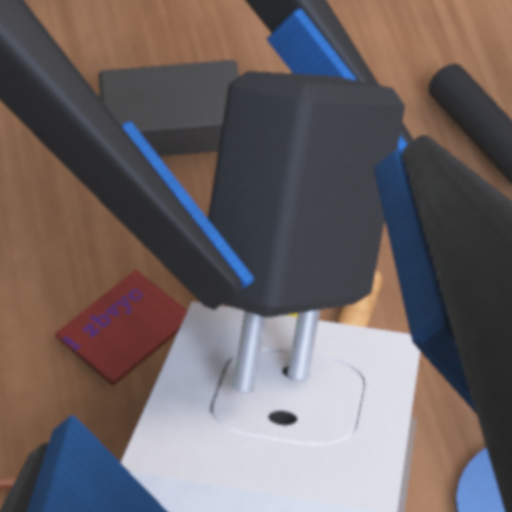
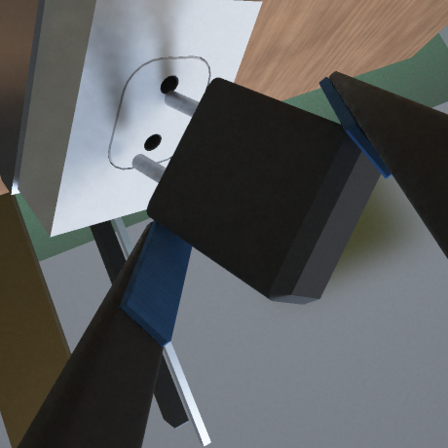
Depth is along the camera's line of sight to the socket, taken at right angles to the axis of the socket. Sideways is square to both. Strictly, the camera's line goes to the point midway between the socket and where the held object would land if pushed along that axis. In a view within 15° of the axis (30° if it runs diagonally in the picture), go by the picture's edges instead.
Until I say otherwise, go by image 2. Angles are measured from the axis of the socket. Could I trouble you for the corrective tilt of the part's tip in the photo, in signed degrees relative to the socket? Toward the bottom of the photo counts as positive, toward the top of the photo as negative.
-12°

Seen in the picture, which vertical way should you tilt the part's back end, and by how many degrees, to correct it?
Down, 12°

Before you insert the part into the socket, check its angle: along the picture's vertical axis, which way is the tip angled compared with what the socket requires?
Down

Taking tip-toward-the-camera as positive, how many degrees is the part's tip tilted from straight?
-8 degrees

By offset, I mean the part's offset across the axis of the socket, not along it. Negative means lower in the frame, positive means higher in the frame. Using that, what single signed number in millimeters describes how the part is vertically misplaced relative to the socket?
-4 mm

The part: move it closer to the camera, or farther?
Farther

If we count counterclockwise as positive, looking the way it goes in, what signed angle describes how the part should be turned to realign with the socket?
28°
